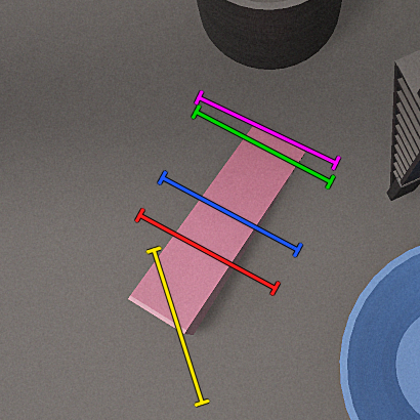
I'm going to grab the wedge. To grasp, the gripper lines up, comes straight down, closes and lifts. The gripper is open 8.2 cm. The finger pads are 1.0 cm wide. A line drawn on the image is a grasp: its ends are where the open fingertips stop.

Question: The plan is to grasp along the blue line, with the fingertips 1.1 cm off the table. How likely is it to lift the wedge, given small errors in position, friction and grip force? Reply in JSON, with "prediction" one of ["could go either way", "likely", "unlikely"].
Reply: {"prediction": "likely"}
